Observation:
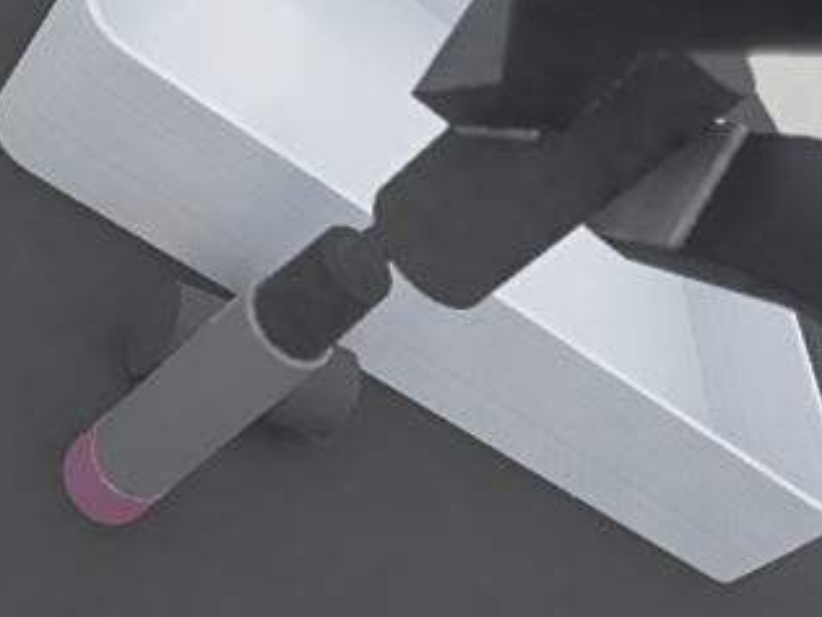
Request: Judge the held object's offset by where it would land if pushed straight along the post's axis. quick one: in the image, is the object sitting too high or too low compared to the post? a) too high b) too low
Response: b

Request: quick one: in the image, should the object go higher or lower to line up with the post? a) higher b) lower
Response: a

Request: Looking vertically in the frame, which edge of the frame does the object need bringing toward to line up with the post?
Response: The top edge

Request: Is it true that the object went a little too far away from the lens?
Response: No
